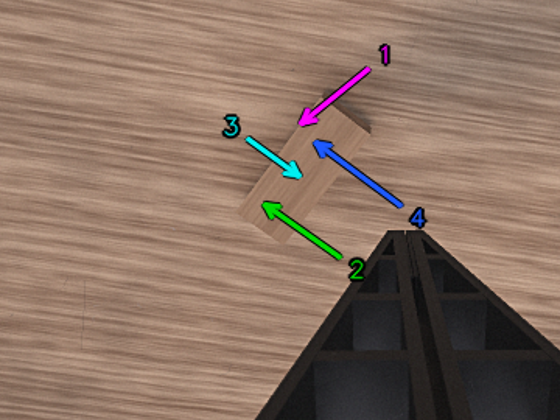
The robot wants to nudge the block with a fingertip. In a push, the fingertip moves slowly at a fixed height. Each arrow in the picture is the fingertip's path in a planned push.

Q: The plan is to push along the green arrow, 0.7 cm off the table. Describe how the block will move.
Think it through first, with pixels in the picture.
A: The push goes from (339, 256) to (265, 204).
In the picture, it goes mostly left.
The center of mass is at (304, 168).
The push's line passes below the center of mass.
Pushing left, below the center of mass, turns it clockwise.
Answer: It slides, and turns clockwise by about 30° (seen from above).
